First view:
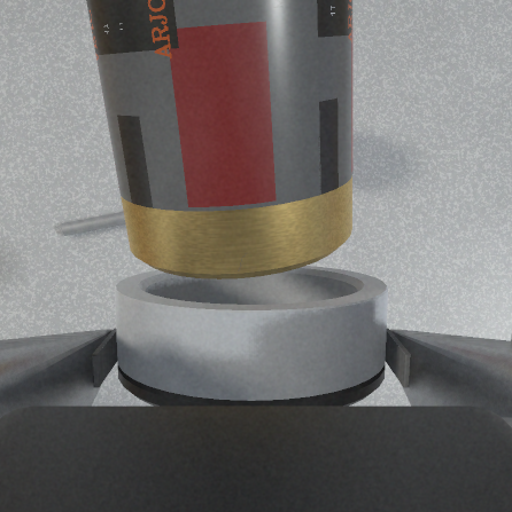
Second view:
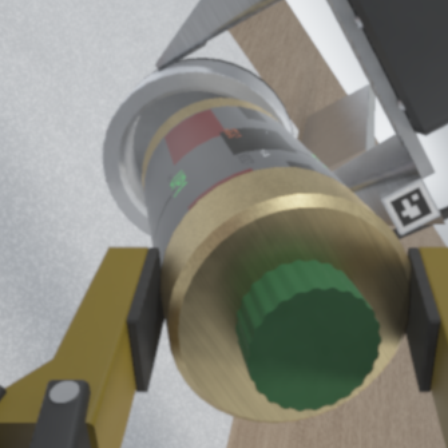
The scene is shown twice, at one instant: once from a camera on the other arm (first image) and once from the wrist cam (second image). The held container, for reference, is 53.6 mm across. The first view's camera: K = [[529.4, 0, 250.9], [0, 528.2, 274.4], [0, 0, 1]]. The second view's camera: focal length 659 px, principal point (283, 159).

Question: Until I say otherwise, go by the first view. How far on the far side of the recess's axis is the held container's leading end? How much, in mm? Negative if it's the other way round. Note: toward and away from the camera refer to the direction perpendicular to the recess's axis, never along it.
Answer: -9
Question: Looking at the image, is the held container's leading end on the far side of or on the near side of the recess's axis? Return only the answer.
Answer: Near side
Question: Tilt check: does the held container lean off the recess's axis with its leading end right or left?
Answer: Right
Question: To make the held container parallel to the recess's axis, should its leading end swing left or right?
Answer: Left
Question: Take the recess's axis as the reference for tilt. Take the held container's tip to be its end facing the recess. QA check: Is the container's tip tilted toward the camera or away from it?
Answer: The tip is tilted 14.3° away from the camera.
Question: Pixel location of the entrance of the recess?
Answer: (251, 281)
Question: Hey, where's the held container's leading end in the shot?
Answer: (241, 238)
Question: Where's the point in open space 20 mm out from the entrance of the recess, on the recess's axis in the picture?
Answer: (251, 205)
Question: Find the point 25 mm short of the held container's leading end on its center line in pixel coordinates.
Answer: (232, 134)
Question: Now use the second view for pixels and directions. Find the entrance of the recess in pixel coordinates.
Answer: (198, 165)
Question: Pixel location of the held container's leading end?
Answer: (220, 172)
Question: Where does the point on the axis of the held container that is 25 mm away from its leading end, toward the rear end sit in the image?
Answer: (233, 196)
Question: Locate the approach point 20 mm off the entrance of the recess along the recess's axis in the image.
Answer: (191, 186)
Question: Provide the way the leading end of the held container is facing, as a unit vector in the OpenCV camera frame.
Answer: [-0.25, -0.28, 0.93]
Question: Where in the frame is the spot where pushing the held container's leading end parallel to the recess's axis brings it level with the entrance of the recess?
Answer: (223, 160)
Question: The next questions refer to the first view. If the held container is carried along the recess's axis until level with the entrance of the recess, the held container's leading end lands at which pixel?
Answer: (241, 287)
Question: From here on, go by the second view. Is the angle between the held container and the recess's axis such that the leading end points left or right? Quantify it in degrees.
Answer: 12.9 degrees left
